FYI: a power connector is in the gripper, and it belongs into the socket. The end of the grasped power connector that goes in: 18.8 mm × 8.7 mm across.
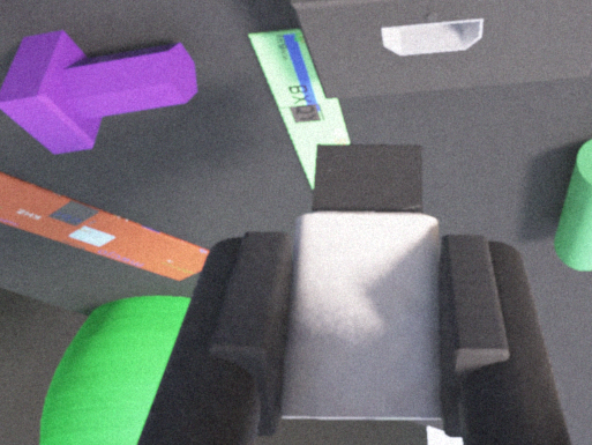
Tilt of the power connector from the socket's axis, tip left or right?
right

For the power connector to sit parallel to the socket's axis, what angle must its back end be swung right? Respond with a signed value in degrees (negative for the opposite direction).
4

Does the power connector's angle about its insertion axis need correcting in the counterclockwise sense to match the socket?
Yes.

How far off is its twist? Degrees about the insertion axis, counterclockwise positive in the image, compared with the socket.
-5

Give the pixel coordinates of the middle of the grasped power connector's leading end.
[369, 154]

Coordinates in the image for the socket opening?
[432, 38]

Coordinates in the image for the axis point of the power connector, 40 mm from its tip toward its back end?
[362, 387]

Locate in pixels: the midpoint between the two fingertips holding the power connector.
[366, 276]

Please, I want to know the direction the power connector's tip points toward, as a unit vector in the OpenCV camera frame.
[0.01, -0.90, 0.44]

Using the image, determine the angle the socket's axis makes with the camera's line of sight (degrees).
54°

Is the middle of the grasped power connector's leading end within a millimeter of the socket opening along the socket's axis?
no

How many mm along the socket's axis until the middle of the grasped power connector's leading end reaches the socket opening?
25.0 mm

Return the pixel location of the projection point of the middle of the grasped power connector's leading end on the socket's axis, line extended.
[443, 149]

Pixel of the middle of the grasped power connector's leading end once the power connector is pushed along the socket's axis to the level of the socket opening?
[364, 43]
